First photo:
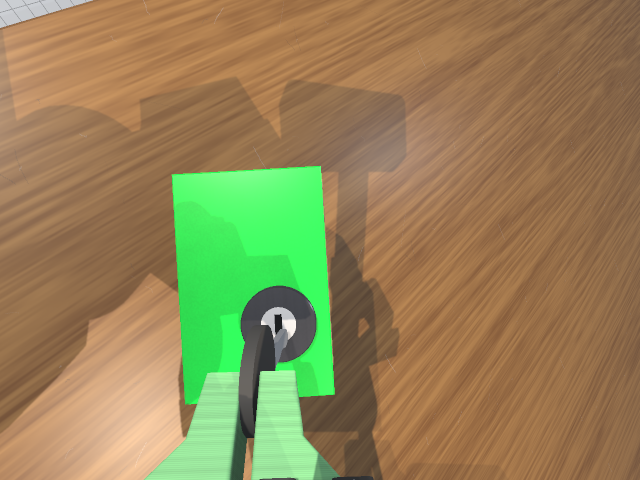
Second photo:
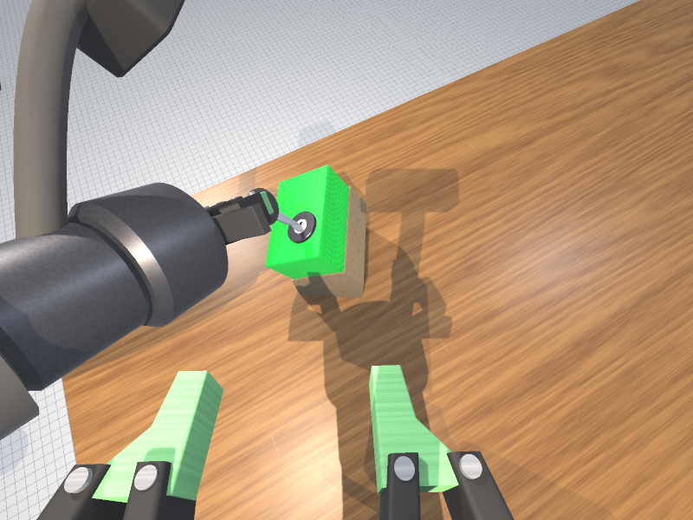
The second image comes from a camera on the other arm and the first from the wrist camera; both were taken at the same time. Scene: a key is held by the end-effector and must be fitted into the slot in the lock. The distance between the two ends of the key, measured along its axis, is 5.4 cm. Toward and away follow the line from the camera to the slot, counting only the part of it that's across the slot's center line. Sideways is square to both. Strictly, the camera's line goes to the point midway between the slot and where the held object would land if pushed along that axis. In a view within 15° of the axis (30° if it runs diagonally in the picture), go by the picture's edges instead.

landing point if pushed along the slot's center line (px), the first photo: (285, 336)
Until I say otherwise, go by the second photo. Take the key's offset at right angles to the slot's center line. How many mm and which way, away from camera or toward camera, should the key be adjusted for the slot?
4 mm away from the camera.
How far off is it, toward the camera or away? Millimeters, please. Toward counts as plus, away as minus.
+4 mm
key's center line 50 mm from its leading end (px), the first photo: (250, 393)
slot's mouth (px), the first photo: (278, 324)
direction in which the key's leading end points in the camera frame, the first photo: [0.07, 0.00, 1.00]
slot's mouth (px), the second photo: (300, 226)
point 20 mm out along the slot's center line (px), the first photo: (272, 339)
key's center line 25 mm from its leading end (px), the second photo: (279, 216)
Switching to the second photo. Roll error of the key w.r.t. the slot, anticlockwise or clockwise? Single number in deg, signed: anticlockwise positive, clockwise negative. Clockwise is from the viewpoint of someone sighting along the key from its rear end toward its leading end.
-2
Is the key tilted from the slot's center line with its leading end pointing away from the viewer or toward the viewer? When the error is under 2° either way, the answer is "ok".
toward
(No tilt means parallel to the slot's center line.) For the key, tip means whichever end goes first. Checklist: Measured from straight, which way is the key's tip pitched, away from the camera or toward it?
The tip is pitched 4° toward the camera.
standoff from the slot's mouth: 0 mm
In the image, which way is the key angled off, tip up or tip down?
Tip up
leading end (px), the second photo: (301, 230)
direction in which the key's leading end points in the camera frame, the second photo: [0.57, 0.34, 0.75]
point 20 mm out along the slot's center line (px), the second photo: (284, 214)
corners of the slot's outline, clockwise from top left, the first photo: (274, 314), (281, 314), (282, 335), (275, 335)
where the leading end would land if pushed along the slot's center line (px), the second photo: (301, 230)
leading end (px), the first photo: (284, 336)
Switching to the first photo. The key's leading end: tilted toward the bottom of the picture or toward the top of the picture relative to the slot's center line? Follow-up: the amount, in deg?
0°
